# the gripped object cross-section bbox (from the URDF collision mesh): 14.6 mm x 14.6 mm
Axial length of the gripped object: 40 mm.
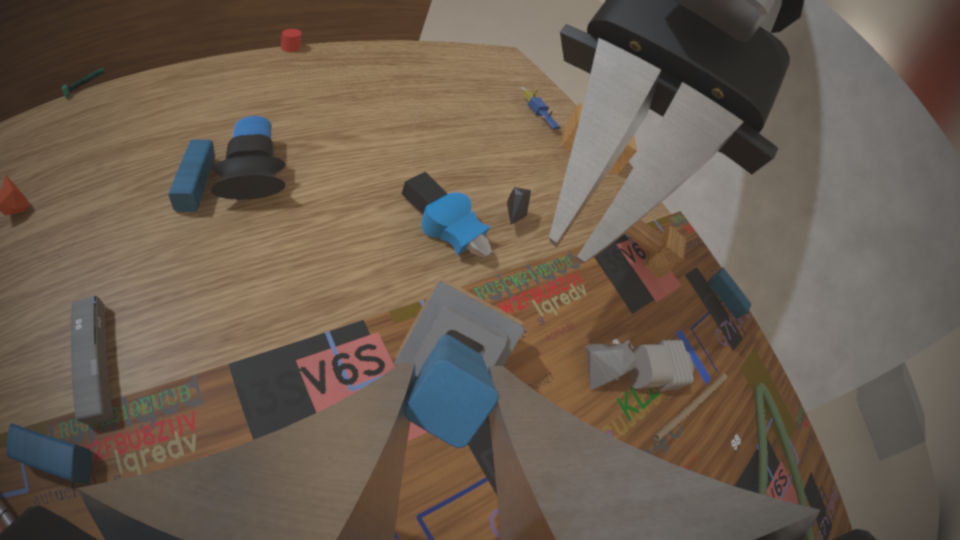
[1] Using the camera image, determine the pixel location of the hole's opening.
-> (458, 356)
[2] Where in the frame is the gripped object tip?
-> (451, 365)
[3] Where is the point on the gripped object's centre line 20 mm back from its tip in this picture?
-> (451, 381)
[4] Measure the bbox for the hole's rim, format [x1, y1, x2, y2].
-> [428, 326, 487, 384]
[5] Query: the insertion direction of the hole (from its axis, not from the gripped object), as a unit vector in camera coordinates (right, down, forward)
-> [-0.04, 0.00, 1.00]
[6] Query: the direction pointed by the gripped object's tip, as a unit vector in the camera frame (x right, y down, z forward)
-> [-0.05, 0.05, 1.00]
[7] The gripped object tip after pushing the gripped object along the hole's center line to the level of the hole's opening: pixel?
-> (452, 348)
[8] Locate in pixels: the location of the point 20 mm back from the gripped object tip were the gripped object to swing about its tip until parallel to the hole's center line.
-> (451, 385)
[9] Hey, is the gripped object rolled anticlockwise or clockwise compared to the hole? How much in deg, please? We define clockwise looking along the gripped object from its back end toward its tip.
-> 4° clockwise
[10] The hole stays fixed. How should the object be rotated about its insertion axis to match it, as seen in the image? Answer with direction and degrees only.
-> counterclockwise 4 degrees
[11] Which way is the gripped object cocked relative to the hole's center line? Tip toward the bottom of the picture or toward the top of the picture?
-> down
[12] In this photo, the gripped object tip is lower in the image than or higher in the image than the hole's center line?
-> higher
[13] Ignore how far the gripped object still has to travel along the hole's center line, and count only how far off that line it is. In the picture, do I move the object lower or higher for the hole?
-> Move it lower in the picture.
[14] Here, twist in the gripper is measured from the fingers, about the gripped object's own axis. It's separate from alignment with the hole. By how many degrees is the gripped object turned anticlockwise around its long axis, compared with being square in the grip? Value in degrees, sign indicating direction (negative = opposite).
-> -31
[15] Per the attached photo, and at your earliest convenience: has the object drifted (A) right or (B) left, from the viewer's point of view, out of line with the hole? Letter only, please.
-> B
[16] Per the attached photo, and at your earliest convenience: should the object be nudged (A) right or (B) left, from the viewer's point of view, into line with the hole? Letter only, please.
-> A
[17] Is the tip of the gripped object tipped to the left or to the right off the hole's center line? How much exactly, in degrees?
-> 0°
